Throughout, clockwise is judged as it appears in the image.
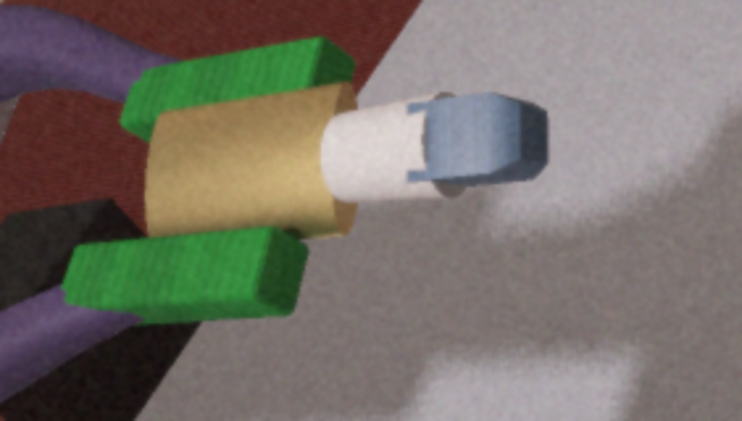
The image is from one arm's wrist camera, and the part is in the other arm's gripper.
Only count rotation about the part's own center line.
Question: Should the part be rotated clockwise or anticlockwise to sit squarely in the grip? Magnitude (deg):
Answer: Clockwise, 18 degrees
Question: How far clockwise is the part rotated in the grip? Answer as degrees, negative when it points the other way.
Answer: -18
